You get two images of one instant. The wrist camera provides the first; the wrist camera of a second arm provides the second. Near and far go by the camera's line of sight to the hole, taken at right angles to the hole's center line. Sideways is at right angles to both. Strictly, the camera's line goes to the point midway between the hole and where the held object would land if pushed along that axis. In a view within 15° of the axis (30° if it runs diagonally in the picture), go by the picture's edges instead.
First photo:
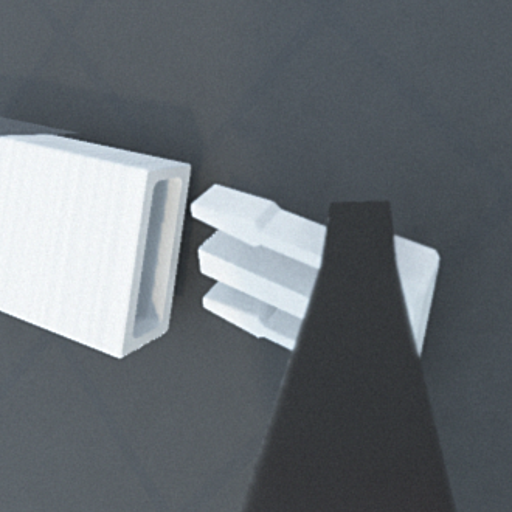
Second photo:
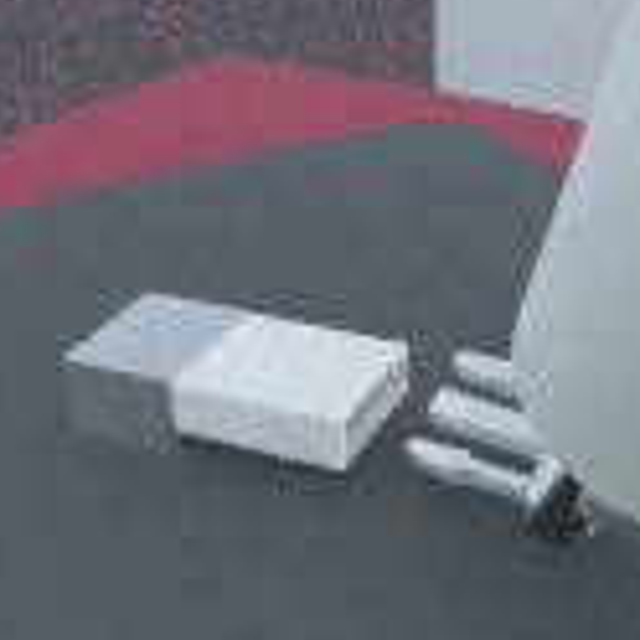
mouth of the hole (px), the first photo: (158, 255)
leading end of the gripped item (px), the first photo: (210, 248)
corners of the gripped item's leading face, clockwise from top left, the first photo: (191, 204), (216, 183), (225, 284), (204, 308)
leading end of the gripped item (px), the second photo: (436, 406)
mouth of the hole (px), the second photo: (377, 405)
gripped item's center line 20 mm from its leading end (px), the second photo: (515, 432)
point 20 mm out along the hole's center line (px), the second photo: (459, 424)
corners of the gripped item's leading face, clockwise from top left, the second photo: (460, 350), (465, 367), (412, 464), (405, 448)
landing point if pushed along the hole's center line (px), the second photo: (385, 395)
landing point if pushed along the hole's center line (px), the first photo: (160, 234)
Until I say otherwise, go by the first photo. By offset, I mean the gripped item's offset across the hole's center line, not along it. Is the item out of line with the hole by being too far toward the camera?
Yes
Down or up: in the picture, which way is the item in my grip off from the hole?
up
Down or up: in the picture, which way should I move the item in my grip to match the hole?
down
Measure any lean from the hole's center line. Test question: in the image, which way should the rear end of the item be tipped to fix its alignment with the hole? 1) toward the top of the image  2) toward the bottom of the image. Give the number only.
1
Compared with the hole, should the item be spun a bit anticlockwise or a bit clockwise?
clockwise
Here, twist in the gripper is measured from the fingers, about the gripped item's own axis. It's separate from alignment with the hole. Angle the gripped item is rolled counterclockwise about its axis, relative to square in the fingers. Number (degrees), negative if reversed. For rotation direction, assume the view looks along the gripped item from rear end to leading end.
7
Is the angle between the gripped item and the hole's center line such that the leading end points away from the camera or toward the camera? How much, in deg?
toward, 4 deg
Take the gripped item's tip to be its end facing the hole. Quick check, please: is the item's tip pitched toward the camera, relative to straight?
Yes
